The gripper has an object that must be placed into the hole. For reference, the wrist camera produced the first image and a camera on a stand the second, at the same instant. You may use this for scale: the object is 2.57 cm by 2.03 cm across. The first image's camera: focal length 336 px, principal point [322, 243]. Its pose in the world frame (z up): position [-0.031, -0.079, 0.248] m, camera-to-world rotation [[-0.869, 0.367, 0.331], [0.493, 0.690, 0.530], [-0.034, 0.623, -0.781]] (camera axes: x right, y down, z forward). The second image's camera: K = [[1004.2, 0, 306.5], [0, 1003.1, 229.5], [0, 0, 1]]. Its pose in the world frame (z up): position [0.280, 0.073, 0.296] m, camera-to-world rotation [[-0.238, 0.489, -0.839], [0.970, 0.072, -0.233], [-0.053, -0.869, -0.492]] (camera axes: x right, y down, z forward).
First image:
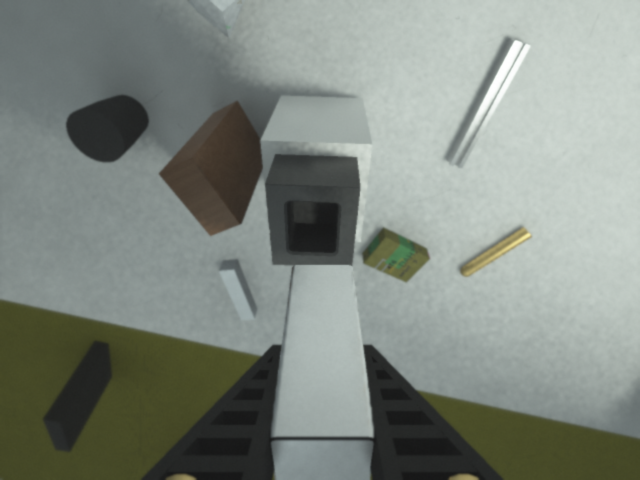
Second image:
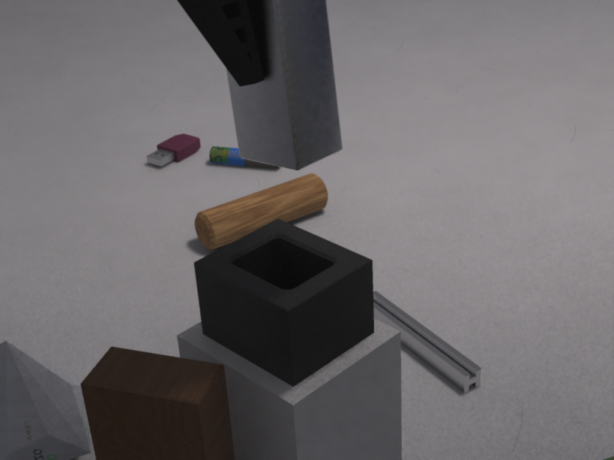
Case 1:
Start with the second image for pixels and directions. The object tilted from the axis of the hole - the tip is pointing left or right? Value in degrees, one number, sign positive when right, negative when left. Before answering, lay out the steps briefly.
Tip at [291, 154]
30 mm back along its center line: [278, 57]
If it were straight, that would be at [284, 59]
The difference has a component of 6.2 px left
At about 3.45 px/mm, that's 6.2 / 3.45 = 1.8 mm
Its rear end leans asin(1.8 / 30) = 3° that way, so its tip points right
Answer: 3
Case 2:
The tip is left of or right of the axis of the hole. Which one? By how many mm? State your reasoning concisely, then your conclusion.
Tip at [291, 154], hole at [282, 260]
Gap along the axis ≈ 35.7 mm
Pushed straight in, it lands at [297, 255]
Its miss has a component of 15.7 px right
Scale that way ≈ 3.13 px/mm
Offset = 15.7 / 3.13 = 5.0 mm
Answer: 5.0 mm right
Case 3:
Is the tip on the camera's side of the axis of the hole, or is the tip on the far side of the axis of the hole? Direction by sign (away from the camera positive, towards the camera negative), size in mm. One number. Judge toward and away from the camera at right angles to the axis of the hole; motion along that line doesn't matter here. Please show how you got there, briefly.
The second image: tip at [291, 154], hole at [282, 260]
The first image: tip at [322, 294], hole at [312, 230]
Let g be the gap along the axis, d the offset away from the second image's camera, and s the offset to the right in the second image
s ≈ 5.0 mm
In the second image it looks 31.9 mm out along the axis: 0.86 g + 0.52 d = 31.9
In the first image it looks 22.1 mm out along the axis: 0.6 g - 0.63 d + 0.5 s = 22.1
Solving: g = 35.5 mm, d = 2.7 mm
Answer: 2.7
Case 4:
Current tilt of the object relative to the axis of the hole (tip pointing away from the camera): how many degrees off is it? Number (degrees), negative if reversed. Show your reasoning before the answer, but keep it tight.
Tip at [291, 154]
30 mm back along its center line: [278, 57]
If it were straight, that would be at [284, 59]
The difference has a component of 3.9 px away from the camera
At about 1.18 px/mm, that's 3.9 / 1.18 = 3.3 mm
Its rear end leans asin(3.3 / 30) = 6° that way, so its tip points towards the camera
Answer: -6
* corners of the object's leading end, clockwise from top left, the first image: [293, 265], [351, 265], [348, 320], [296, 320]
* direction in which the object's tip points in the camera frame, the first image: [0.00, -0.52, 0.85]
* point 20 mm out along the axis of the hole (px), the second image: [278, 205]
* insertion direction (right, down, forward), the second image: [0.05, 0.87, 0.49]
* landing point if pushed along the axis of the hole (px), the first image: [325, 233]
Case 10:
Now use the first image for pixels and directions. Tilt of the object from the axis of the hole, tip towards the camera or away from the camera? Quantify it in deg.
7 degrees away
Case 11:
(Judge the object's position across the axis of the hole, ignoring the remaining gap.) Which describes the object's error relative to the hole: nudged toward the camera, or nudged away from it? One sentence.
It's nudged away from the camera.
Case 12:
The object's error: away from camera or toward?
Away from the camera.
